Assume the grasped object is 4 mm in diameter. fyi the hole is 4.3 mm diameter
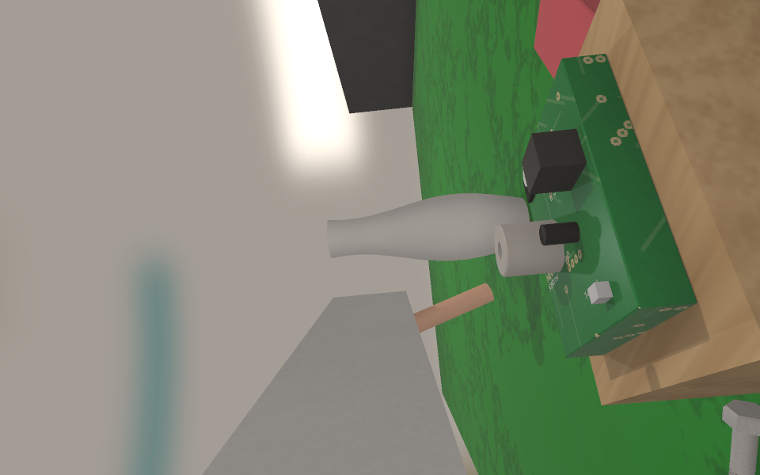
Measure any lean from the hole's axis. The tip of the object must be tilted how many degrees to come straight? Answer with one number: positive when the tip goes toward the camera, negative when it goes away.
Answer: +9°
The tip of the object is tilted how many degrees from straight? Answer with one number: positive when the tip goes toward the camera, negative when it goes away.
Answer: -9°
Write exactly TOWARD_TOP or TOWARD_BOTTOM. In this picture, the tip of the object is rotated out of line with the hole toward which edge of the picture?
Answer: TOWARD_TOP
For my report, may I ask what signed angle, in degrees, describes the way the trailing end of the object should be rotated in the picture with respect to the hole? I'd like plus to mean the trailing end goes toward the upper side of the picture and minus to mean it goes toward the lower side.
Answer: +17°
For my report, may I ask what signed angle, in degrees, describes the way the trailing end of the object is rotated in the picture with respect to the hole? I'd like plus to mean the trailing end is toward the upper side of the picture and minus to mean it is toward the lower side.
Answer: -17°
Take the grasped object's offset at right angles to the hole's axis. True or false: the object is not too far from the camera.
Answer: True
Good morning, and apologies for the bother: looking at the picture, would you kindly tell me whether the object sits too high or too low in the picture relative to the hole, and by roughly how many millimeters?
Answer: Too low, by 8.9 mm
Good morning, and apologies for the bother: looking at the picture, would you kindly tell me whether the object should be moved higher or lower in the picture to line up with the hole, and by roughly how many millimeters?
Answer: Higher, by 8.9 mm
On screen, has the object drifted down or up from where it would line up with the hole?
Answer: Down
